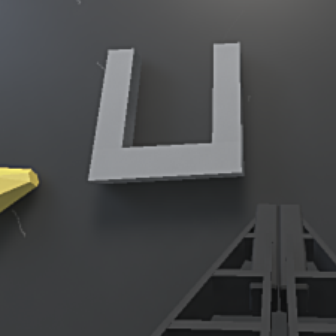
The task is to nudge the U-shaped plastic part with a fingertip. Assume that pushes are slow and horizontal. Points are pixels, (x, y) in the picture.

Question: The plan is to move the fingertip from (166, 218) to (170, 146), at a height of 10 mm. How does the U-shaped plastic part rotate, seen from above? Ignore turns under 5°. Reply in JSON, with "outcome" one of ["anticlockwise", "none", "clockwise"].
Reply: {"outcome": "none"}

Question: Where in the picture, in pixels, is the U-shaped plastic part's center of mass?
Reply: (172, 122)

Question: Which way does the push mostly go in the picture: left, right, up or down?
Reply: up
